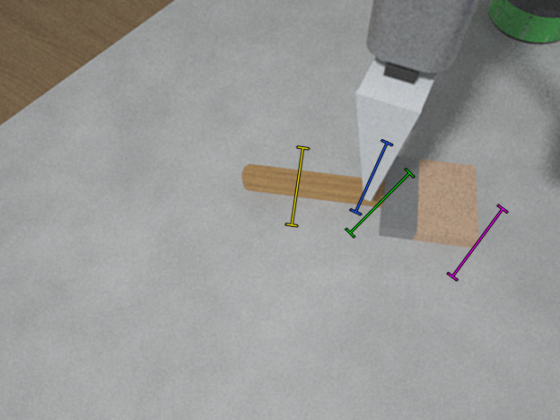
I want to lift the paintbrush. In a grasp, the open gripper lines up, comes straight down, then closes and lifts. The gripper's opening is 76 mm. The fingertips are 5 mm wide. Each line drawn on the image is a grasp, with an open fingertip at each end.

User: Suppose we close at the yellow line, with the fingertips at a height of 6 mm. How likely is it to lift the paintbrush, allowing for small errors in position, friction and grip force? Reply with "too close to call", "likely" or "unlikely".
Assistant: likely
